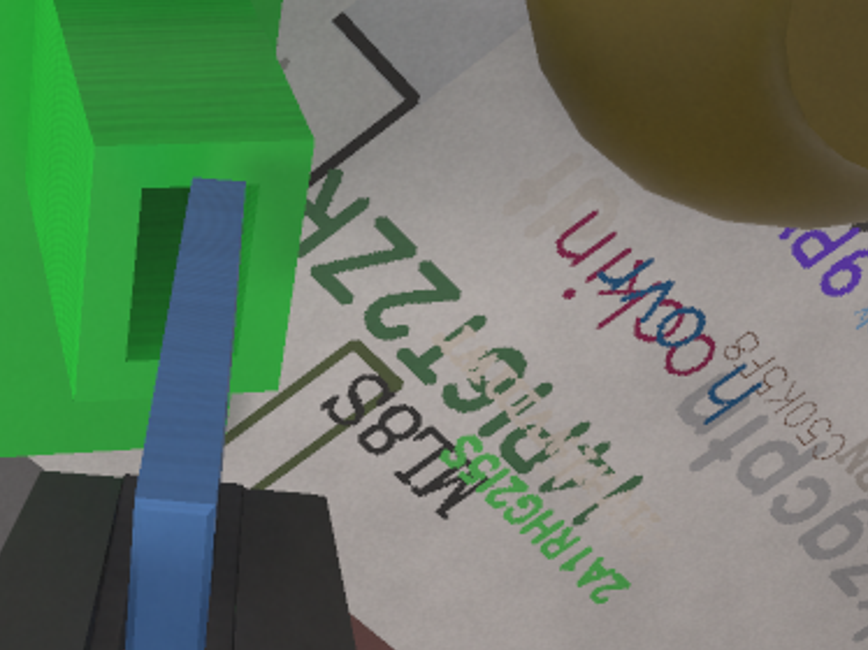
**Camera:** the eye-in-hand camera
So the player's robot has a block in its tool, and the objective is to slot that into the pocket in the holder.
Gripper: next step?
Tilt the block's back end 9° right and 20° to the far side, pivoting on its tip. Move the block 3.1 mm left and 7.5 mm to the far side. Then push it straight in.
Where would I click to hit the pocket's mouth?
(191, 274)
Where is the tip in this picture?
(214, 250)
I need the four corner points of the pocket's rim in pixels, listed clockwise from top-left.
(141, 188), (259, 184), (237, 355), (125, 361)
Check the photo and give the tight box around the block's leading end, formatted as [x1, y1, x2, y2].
[188, 181, 240, 318]
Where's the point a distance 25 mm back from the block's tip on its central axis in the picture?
(201, 346)
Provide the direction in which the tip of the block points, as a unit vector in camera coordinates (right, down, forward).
[0.07, -0.25, 0.97]
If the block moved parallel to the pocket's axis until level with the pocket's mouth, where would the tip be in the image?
(200, 212)
